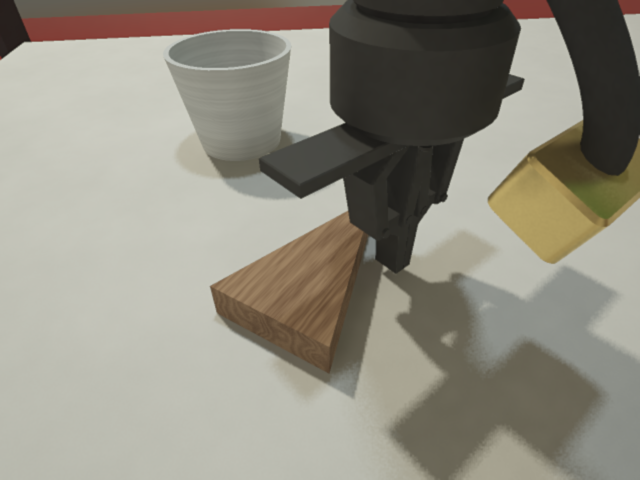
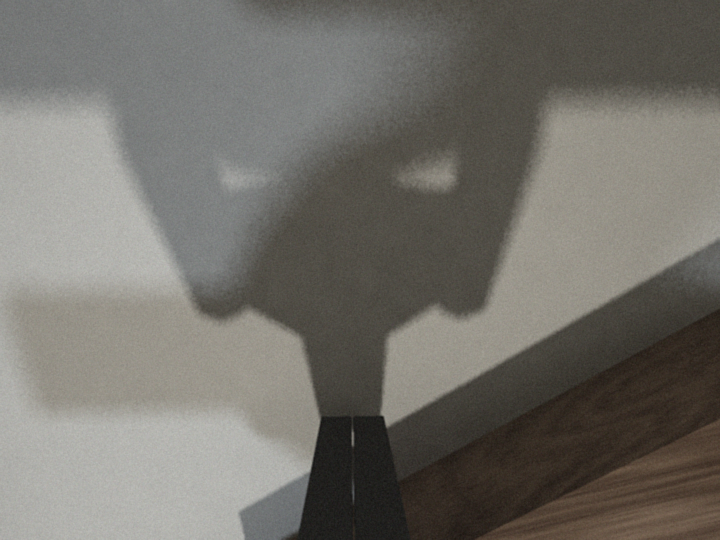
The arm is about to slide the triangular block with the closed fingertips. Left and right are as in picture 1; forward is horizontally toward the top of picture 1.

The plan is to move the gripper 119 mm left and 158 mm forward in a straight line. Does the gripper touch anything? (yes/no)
yes
